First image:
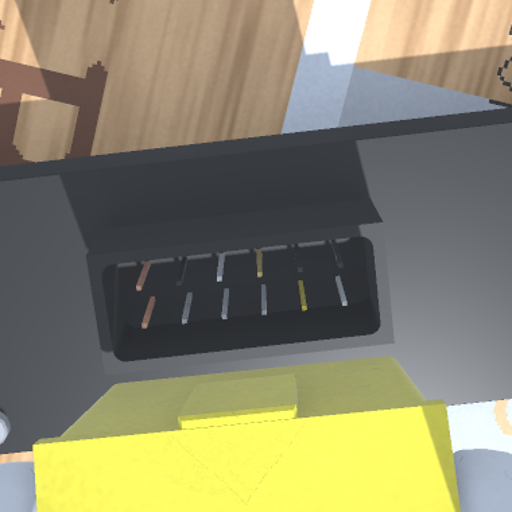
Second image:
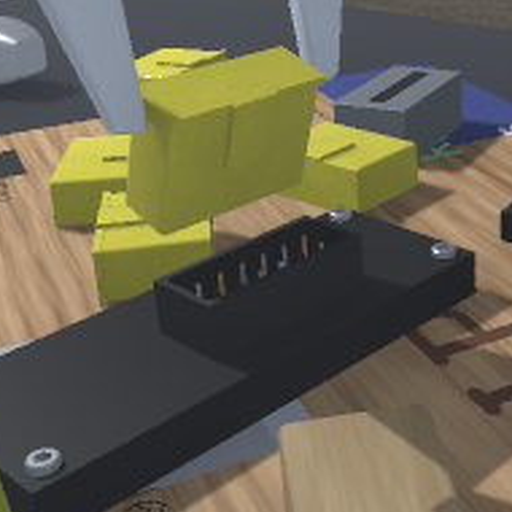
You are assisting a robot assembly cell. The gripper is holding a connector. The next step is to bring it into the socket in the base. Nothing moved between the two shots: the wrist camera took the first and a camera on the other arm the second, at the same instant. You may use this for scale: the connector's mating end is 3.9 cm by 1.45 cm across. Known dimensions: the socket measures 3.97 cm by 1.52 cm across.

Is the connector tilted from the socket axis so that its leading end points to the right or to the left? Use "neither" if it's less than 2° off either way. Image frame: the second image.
left

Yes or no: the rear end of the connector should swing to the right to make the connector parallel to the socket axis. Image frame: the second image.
no

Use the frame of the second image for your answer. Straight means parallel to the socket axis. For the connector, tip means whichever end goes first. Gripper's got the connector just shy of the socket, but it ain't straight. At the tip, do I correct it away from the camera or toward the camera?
Toward

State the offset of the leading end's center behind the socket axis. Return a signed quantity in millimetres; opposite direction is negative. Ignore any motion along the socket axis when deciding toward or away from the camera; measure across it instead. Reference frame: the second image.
9.5

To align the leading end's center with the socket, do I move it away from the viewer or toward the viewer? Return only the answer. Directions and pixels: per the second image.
toward

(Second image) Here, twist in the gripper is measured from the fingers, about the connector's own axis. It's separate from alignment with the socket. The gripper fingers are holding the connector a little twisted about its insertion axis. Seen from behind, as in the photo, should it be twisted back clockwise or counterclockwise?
Clockwise

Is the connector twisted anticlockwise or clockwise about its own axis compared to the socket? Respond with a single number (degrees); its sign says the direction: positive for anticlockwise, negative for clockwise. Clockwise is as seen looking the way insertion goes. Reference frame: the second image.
-0.2
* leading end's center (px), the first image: (258, 425)
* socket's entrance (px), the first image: (241, 299)
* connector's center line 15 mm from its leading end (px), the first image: (252, 461)
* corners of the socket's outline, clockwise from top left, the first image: (99, 265), (372, 235), (381, 333), (114, 362)
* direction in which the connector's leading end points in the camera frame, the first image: [0.04, 0.14, 0.99]
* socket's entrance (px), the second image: (261, 256)
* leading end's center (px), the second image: (216, 192)
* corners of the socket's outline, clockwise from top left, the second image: (165, 279), (305, 218), (350, 235), (209, 301)
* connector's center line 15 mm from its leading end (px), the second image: (224, 135)
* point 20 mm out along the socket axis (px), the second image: (253, 171)
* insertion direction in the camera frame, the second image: [0.03, 0.94, 0.33]
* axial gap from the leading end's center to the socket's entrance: 12.4 mm
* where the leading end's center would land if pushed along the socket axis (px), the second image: (222, 243)
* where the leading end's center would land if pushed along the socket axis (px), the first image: (257, 378)
